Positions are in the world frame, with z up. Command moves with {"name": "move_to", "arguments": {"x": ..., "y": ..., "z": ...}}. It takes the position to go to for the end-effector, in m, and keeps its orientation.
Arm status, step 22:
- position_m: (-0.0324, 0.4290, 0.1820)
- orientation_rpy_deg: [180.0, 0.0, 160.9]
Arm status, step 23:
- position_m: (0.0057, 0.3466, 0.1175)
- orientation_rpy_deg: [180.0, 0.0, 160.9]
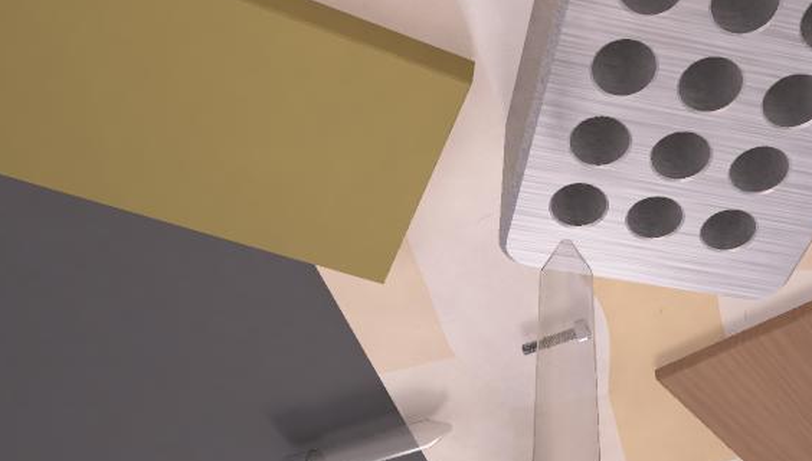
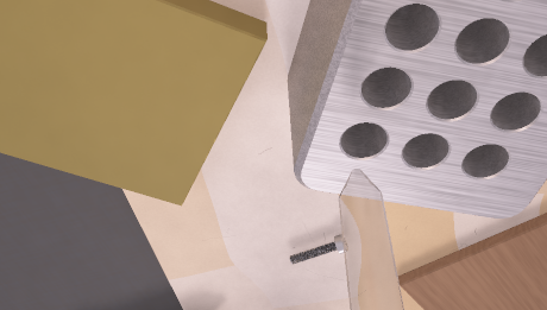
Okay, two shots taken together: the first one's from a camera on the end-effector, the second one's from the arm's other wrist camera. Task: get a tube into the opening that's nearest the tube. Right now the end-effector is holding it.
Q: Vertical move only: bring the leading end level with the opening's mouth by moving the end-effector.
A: {"name": "move_to", "arguments": {"x": 0.0057, "y": 0.3466, "z": 0.1084}}
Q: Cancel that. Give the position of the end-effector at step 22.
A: (-0.0324, 0.4290, 0.1820)
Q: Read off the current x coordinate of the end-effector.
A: 0.0057 m
